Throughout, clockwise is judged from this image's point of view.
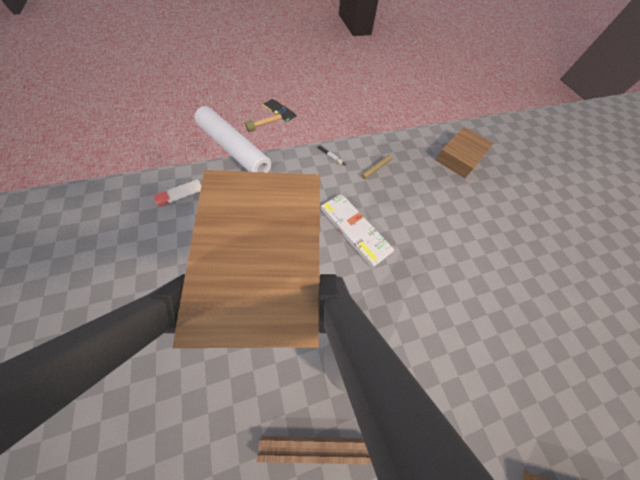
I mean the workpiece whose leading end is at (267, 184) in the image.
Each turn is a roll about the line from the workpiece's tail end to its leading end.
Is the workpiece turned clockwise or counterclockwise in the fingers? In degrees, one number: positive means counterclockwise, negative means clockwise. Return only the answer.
-4

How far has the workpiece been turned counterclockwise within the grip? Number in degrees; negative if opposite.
-4
